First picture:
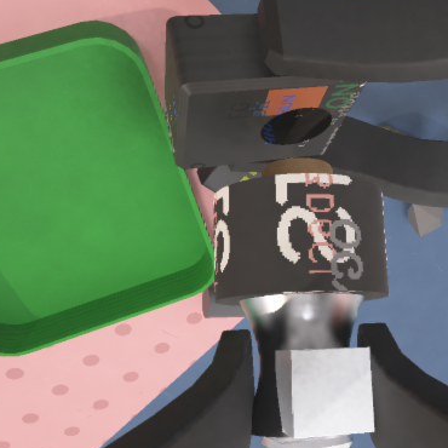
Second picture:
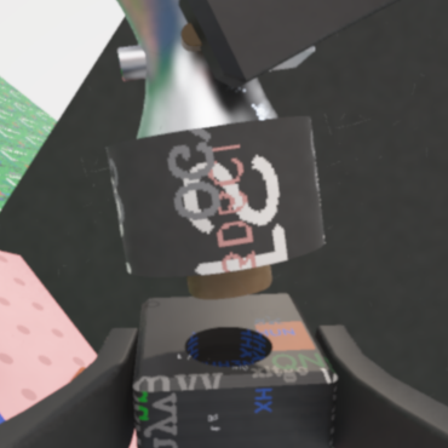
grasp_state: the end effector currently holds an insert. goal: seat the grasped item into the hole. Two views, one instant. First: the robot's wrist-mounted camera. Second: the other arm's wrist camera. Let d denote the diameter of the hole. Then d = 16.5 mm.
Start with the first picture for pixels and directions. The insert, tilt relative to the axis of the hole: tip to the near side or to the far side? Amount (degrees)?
Near side, 4°

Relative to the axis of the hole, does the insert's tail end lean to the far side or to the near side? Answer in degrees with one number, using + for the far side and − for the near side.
+4

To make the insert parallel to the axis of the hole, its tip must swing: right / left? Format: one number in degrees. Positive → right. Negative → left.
-11

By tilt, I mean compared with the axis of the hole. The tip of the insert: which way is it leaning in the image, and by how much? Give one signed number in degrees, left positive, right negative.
-11°

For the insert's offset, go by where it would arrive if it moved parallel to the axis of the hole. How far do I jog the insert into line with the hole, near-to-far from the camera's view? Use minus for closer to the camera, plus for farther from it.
+1 mm

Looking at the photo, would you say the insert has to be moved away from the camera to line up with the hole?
Yes

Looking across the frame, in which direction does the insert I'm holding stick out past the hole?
To the left.

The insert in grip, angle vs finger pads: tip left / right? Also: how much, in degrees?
0°
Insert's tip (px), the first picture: (296, 169)
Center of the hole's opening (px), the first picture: (296, 127)
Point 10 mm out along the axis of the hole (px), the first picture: (306, 167)
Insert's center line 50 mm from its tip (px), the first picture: (306, 406)
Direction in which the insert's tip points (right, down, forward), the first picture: [-0.04, -0.99, 0.16]
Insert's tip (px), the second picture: (231, 288)
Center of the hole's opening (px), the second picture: (228, 345)
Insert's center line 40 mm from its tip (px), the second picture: (198, 65)
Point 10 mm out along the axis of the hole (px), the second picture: (228, 295)
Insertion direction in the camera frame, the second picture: [0.00, 0.95, 0.32]
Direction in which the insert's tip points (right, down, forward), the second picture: [0.14, 0.97, 0.17]
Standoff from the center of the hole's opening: 10 mm
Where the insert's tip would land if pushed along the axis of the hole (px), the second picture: (230, 339)
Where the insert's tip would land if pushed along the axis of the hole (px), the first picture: (286, 126)

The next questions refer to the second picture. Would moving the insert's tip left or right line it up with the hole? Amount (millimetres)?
0 mm
